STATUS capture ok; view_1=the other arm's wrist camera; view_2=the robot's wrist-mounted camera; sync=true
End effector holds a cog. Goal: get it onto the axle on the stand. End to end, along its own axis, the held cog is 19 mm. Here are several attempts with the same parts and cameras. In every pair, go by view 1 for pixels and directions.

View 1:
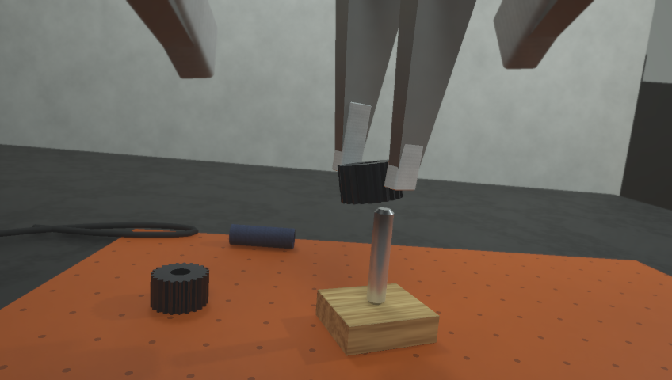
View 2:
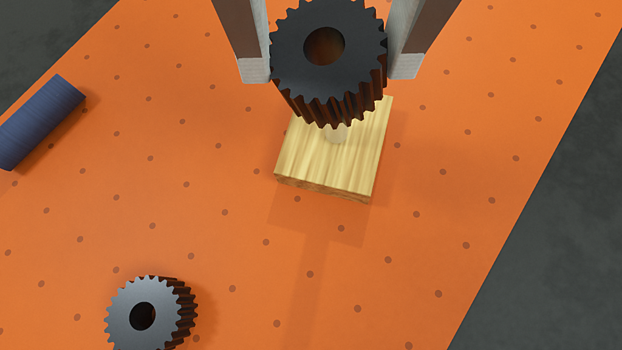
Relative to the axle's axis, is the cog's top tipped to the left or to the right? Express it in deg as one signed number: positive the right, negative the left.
-11
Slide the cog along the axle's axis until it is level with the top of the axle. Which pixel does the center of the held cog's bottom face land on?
[371, 209]
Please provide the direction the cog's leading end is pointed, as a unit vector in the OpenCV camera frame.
[0.10, 0.99, 0.10]

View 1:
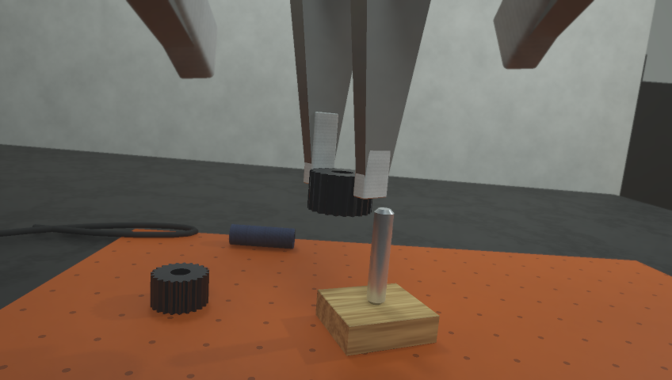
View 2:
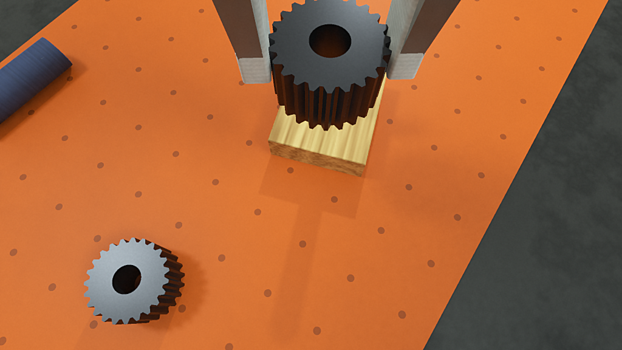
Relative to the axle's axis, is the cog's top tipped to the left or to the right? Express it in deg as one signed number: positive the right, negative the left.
0
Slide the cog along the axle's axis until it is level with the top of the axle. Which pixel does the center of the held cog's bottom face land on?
[339, 209]
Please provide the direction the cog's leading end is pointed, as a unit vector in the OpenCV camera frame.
[-0.08, 0.98, 0.16]
